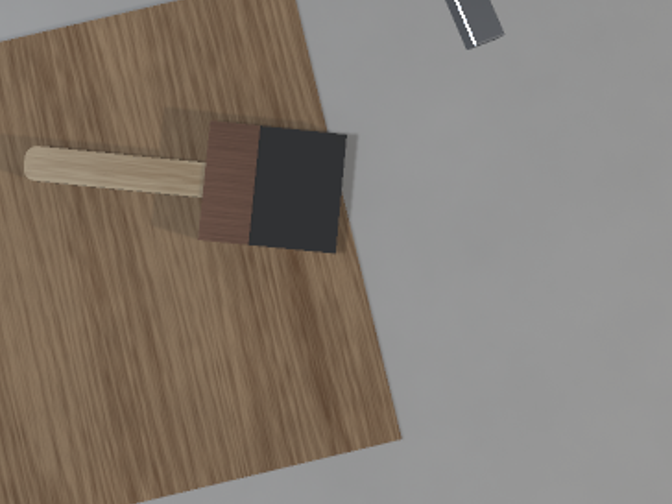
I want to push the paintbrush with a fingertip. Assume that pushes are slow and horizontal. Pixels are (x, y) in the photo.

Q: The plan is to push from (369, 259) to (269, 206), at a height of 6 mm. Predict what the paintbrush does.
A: It slides along with almost no turn.
